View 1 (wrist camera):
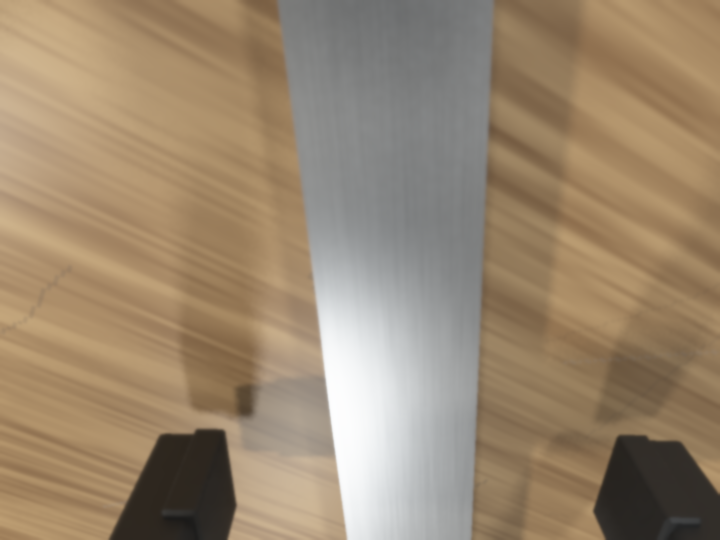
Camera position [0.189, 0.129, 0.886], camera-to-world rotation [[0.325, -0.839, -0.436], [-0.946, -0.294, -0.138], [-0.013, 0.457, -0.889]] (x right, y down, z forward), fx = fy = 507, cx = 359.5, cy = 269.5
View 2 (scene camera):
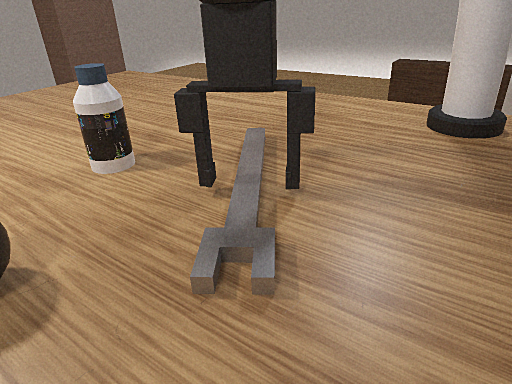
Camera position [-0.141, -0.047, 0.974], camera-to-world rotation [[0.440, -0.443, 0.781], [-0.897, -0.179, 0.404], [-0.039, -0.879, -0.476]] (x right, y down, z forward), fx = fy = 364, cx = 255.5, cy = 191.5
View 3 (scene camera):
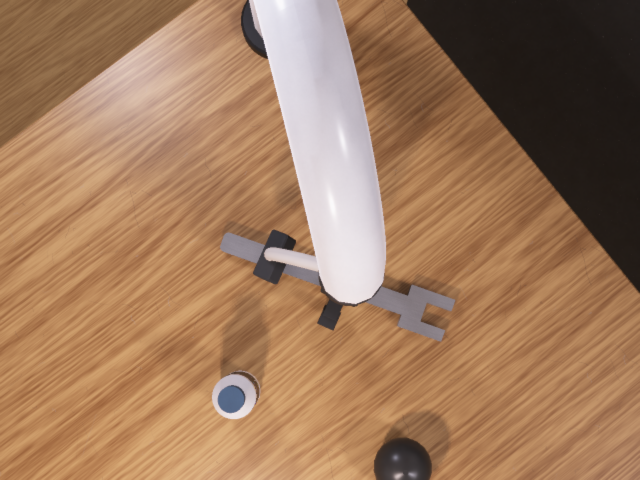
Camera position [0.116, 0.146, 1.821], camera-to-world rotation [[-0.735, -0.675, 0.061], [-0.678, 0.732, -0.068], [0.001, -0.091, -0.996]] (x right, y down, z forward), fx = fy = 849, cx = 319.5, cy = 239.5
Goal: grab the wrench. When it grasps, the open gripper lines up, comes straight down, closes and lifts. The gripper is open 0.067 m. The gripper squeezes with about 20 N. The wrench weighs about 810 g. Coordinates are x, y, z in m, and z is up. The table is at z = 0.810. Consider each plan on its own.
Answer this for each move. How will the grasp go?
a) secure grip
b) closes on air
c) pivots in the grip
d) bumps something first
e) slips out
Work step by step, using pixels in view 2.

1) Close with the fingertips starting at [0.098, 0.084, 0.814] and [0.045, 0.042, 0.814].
Open fingertips: [248, 204] and [267, 250]
Their height above the table: 0.004 m
Way in: a finger hits the wrench at [257, 191].
Answer: d

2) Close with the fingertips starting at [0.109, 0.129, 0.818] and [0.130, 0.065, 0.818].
Open fingertips: [212, 186] and [283, 188]
Their height above the table: 0.008 m
Way in: clear.
The fingers overlap it by 0.006 m from their tips.
Width at the pads: 0.024 m
Once gripped, the pads press on it about 5° from head-on.
Weight: about 810 g
Center of mass: [247, 188], 0.000 m horizontally from the middle of where it's gripped
The pads can hold that.
Answer: a
